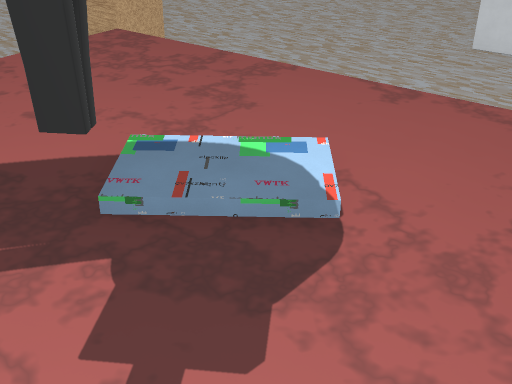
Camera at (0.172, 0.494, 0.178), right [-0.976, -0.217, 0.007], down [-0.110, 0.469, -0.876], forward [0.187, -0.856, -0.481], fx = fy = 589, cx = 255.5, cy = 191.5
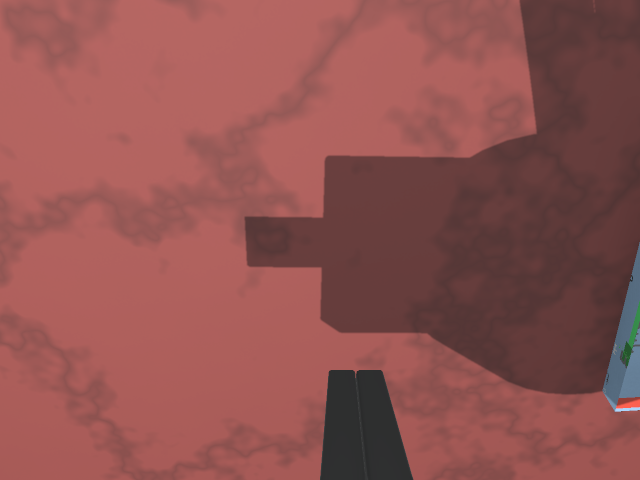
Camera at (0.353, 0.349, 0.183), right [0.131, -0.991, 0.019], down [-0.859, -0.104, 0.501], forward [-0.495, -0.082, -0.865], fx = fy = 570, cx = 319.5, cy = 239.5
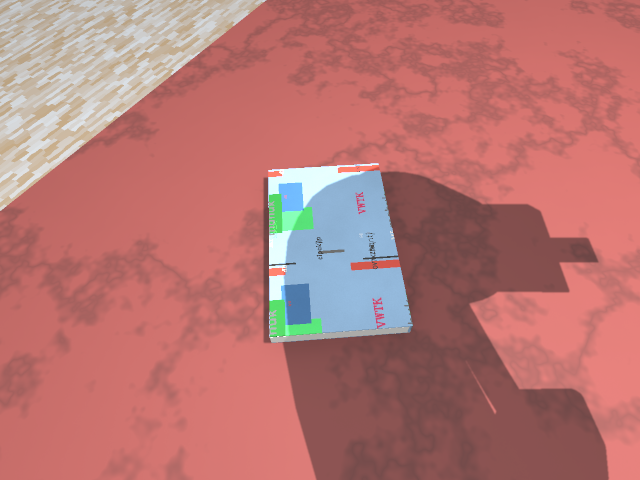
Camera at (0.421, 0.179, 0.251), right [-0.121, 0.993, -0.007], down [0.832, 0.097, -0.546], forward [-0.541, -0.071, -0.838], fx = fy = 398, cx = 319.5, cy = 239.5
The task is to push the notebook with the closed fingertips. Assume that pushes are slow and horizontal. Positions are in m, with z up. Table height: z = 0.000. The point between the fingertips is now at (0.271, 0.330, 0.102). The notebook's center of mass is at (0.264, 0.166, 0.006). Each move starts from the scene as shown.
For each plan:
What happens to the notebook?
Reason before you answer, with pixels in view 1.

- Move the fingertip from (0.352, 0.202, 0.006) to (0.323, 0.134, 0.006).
Center of mass: (224, 172)
Path: (72, 183) to (156, 143)
Looking along the push, its line passes 0.067 m left of the center of mass.
Pushing on the left turns it clockwise.
Answer: It slides, and turns clockwise by about 20° (seen from above).

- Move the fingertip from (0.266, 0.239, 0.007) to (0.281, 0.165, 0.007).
Center of mass: (224, 172)
Path: (185, 229) to (199, 167)
Looking along the push, its line passes 0.017 m left of the center of mass.
Pushing on the left turns it clockwise.
Answer: It slides, and turns clockwise by about 20° (seen from above).

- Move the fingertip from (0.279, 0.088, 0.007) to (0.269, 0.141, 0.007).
Center of mass: (224, 172)
Path: (231, 123) to (227, 153)
The line of the push goes through the center of mass.
That leaves almost no lever to turn it.
Answer: It slides along with almost no turn.

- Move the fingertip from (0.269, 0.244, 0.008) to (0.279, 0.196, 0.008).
Center of mass: (224, 172)
Path: (176, 232) to (187, 188)
Looking along the push, its line passes 0.021 m left of the center of mass.
Pushing on the left turns it clockwise.
Answer: It slides, and turns clockwise by about 10° (seen from above).

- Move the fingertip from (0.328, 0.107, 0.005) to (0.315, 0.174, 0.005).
Center of mass: (224, 172)
Path: (162, 129) to (145, 170)
Looking along the push, its line passes 0.052 m right of the center of mass.
Pushing on the right turns it counterclockwise.
Answer: It slides, and turns counterclockwise by about 25° (seen from above).

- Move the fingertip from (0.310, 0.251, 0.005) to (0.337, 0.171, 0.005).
Center of mass: (224, 172)
Path: (100, 234) to (116, 164)
Looking along the push, its line passes 0.070 m left of the center of mass.
Pushing on the left turns it clockwise.
Answer: It slides, and turns clockwise by about 30° (seen from above).

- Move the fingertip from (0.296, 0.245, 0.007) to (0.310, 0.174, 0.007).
Center of mass: (224, 172)
Path: (129, 227) to (152, 168)
Looking along the push, its line passes 0.047 m left of the center of mass.
Pushing on the left turns it clockwise.
Answer: It slides, and turns clockwise by about 30° (seen from above).

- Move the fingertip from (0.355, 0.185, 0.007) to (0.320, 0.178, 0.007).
Center of mass: (224, 172)
Path: (80, 167) to (136, 168)
The line of the push goes through the center of mass.
That leaves almost no lever to turn it.
Answer: It slides along with almost no turn.
